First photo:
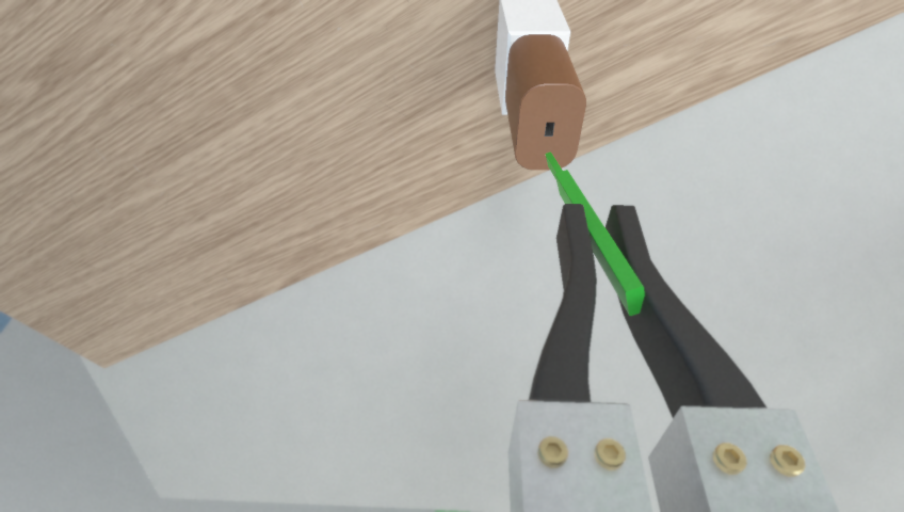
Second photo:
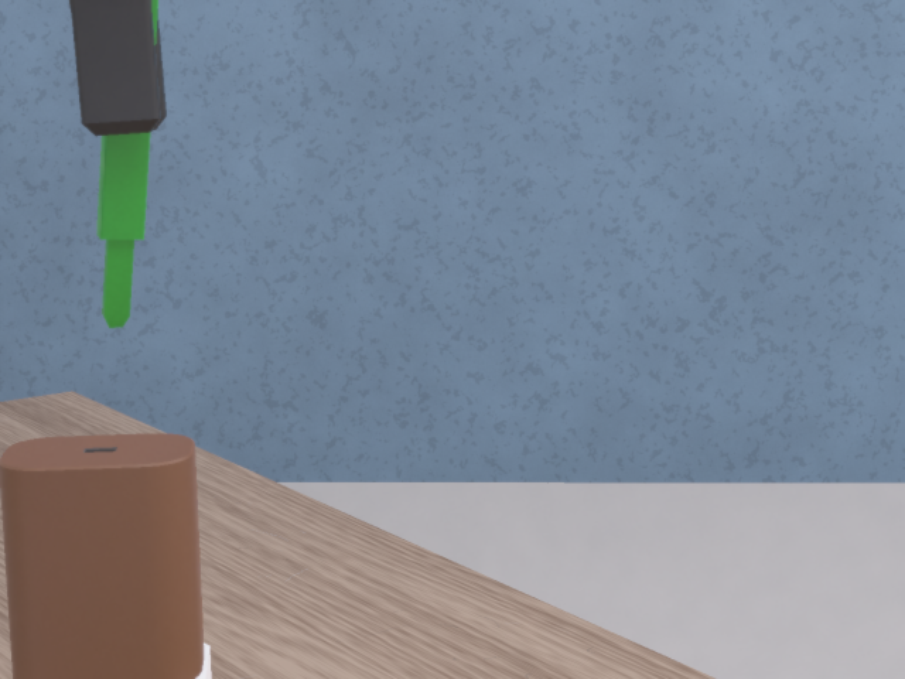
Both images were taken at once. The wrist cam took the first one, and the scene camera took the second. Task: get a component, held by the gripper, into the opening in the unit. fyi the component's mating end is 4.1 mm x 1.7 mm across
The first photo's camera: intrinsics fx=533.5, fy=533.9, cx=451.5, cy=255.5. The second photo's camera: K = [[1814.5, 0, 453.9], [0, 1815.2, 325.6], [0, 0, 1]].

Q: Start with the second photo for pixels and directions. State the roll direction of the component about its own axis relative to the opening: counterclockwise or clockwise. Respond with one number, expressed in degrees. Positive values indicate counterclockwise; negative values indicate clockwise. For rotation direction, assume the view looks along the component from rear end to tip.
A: 18
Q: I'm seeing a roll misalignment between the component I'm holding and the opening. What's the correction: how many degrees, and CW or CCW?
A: 18° CW
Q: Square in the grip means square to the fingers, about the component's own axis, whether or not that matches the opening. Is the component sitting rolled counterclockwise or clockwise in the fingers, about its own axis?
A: counterclockwise
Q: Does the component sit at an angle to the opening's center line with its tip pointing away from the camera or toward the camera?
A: away
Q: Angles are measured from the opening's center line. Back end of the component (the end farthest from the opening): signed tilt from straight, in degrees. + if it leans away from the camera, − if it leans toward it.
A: -8°
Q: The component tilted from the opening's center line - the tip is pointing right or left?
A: left
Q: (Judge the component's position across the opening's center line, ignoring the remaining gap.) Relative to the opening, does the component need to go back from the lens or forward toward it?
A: Forward toward the lens, 3.4 mm.
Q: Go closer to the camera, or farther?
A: Closer.
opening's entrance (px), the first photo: (549, 129)
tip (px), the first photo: (547, 156)
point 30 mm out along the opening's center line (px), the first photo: (565, 188)
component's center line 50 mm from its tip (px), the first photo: (615, 268)
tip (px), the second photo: (115, 326)
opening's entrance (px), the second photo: (100, 449)
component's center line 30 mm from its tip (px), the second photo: (125, 141)
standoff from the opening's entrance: 19.0 mm
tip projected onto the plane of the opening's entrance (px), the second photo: (121, 443)
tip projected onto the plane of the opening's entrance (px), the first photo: (538, 120)
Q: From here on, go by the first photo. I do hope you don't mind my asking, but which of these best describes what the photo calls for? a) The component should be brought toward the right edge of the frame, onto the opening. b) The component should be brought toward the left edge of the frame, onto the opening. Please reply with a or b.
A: a
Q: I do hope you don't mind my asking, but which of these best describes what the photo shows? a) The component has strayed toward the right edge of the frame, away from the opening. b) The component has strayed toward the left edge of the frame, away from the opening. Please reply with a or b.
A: b
